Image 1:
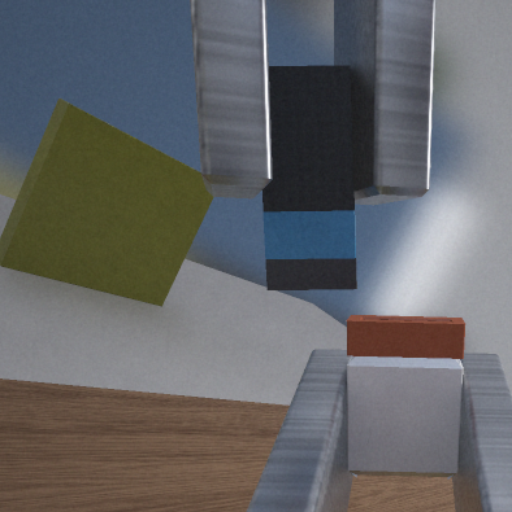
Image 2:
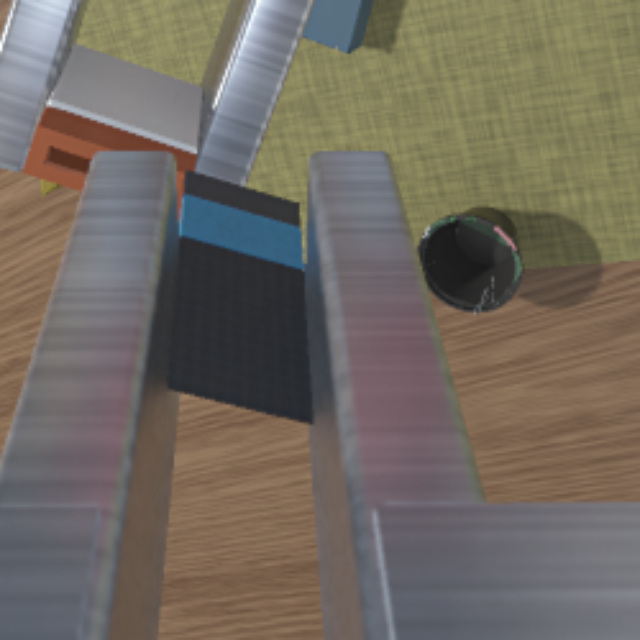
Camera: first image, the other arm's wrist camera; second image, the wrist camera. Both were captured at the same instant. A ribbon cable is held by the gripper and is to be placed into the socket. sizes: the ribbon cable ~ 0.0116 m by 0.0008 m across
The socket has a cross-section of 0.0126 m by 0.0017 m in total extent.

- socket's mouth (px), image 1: [406, 319]
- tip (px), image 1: [312, 289]
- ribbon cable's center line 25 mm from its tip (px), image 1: [304, 88]
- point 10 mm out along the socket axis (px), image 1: [408, 248]
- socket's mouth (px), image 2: [109, 175]
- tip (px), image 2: [242, 189]
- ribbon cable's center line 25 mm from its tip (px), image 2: [242, 380]
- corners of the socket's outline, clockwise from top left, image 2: [51, 148], [170, 187], [165, 200], [46, 162]
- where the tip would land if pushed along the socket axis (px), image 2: [242, 167]
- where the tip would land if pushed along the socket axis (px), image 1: [313, 323]

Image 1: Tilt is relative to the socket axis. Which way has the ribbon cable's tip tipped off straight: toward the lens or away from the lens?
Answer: Toward the lens, by 6°.

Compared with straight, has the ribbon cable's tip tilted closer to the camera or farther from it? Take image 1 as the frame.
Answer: Closer to the camera.

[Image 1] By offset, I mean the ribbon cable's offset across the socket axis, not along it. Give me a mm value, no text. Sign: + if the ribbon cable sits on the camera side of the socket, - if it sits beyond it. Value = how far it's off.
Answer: 4

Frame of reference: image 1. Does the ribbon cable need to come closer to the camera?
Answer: No.

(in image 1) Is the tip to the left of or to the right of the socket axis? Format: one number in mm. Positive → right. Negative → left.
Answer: -13

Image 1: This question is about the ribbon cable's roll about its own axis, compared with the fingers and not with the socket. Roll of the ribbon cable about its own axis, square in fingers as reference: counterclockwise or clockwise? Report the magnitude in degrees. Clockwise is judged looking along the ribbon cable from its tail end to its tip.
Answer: clockwise, 20 degrees

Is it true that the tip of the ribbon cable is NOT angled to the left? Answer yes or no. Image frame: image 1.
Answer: yes

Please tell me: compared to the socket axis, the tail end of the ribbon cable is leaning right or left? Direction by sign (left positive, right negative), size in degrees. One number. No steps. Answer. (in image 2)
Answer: -1
